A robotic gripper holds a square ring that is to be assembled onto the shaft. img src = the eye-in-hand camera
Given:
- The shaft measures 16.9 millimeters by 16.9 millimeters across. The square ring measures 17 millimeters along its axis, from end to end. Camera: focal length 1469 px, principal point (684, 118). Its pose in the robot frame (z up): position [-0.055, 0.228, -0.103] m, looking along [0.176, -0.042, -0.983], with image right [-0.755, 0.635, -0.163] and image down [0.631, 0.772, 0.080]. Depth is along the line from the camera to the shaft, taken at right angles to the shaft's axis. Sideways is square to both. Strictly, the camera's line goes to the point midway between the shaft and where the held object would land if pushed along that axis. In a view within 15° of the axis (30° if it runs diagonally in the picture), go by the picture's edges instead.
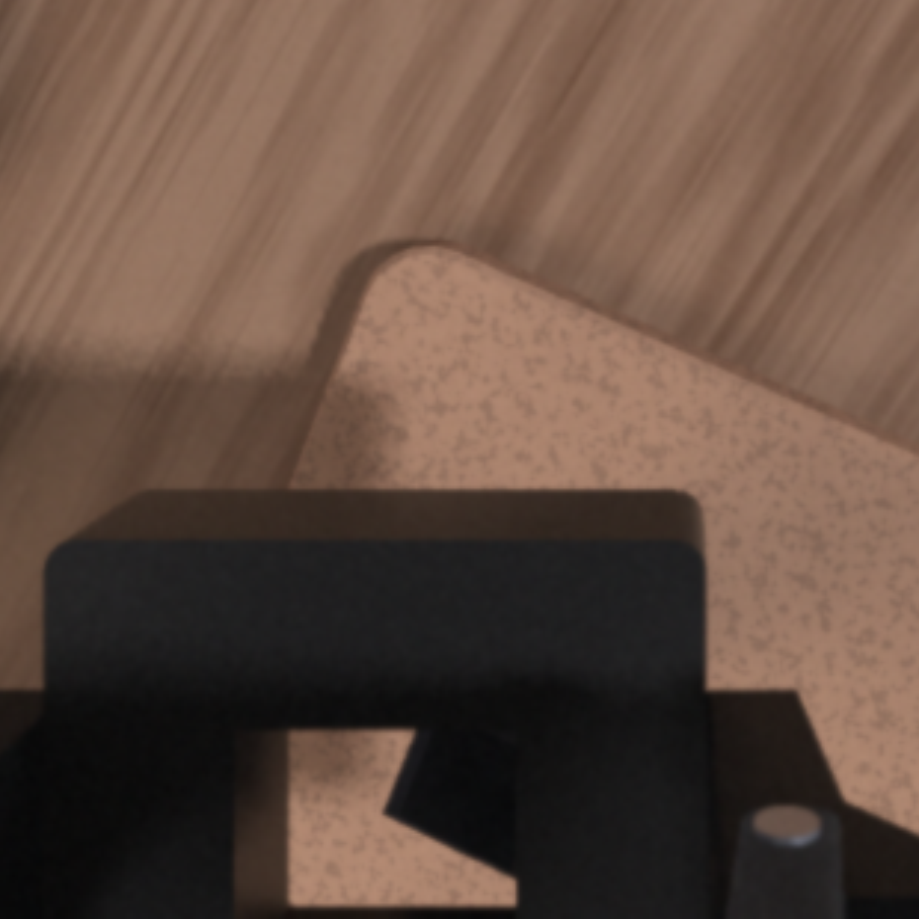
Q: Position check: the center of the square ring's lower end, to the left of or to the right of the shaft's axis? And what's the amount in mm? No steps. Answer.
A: 5.8 mm left

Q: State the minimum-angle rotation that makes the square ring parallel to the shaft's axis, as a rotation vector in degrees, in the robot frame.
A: [2, 10, 0]

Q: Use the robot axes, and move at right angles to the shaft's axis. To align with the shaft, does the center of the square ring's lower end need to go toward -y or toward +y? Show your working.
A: Move to the right ≈ 5.8 mm, along [-0.33, 0.94, 0.00]
Move away from the viewer ≈ 3.2 mm, along [0.94, 0.33, 0.00]
y: 5.8 × 0.94 + 3.2 × 0.33 = 6.5 mm
Answer: +y

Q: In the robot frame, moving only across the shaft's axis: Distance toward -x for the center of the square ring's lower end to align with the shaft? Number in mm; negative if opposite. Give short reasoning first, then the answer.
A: Move to the right ≈ 5.8 mm, along [-0.33, 0.94, 0.00]
Move away from the viewer ≈ 3.2 mm, along [0.94, 0.33, 0.00]
x: 5.8 × -0.33 + 3.2 × 0.94 = 1.1 mm
Answer: -1.1

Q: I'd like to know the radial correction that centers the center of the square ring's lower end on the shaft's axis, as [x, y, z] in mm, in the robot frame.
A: [1.1, 6.6, 0.0]

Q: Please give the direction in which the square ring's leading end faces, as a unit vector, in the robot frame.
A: [0.18, -0.04, -0.98]

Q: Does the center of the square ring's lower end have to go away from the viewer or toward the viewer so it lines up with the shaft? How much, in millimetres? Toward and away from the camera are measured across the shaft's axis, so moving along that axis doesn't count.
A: 3.2 mm away

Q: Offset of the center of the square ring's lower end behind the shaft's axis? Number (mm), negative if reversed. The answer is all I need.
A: -3.2

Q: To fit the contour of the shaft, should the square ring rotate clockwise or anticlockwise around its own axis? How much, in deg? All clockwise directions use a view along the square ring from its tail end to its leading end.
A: 22° clockwise

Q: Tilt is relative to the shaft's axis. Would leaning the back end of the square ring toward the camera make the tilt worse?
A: Yes
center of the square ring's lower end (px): (412, 781)
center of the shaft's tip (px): (475, 790)
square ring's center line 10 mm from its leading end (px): (391, 831)
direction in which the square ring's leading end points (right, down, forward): [0.00, 0.00, 1.00]
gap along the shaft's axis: 9.1 mm
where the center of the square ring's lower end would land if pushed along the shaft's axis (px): (442, 734)
